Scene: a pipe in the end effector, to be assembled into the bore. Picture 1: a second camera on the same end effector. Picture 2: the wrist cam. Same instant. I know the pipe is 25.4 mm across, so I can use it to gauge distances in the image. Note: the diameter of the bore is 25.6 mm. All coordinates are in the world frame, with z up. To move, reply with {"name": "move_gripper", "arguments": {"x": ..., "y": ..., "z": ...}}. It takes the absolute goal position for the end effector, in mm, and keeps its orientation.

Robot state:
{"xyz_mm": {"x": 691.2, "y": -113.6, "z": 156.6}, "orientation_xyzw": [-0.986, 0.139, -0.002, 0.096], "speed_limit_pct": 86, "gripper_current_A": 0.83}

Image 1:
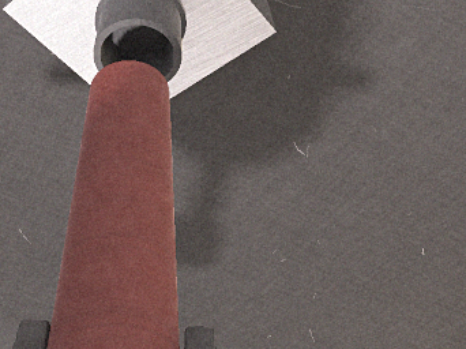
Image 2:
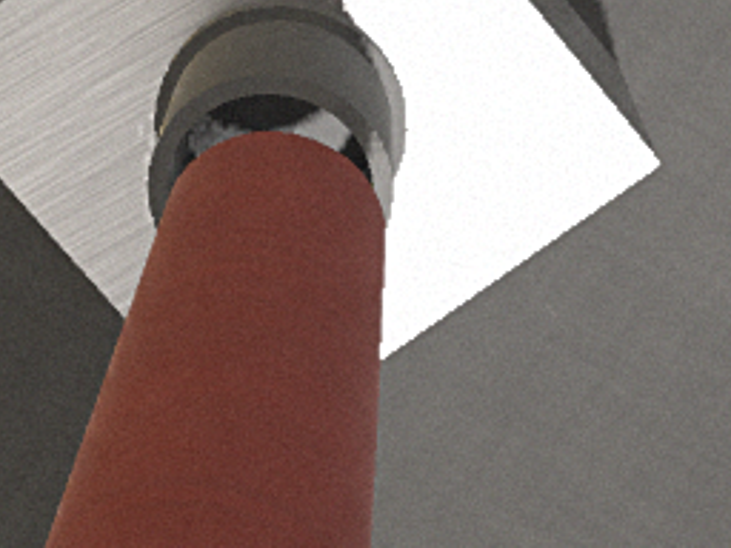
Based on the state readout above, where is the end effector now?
{"x": 691.2, "y": -113.6, "z": 156.6}
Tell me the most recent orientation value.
[-0.986, 0.139, -0.002, 0.096]
